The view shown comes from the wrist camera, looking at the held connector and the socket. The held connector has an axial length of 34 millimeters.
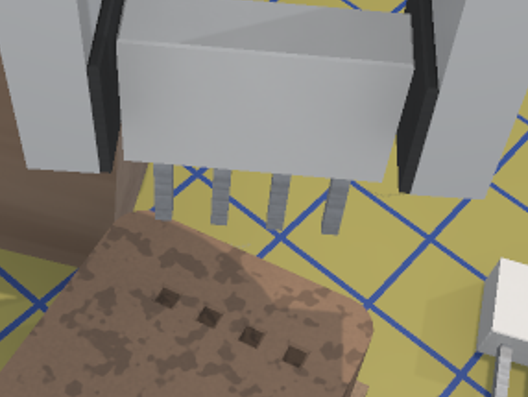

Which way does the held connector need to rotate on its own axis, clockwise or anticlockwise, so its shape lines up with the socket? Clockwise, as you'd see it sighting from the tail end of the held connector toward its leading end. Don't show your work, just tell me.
Clockwise
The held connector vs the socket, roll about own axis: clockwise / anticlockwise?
Anticlockwise
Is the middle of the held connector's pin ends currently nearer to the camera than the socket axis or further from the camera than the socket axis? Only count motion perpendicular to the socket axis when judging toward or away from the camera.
Further
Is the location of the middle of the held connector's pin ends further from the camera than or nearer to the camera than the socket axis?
Further
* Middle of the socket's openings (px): (229, 325)
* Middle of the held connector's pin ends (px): (246, 221)
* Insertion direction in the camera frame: [-0.06, 0.53, 0.85]
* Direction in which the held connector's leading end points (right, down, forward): [-0.05, 0.53, 0.85]
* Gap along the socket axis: 25.6 mm
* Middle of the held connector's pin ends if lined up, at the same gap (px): (240, 228)
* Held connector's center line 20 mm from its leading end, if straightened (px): (259, 119)
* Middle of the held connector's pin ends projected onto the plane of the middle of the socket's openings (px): (235, 318)
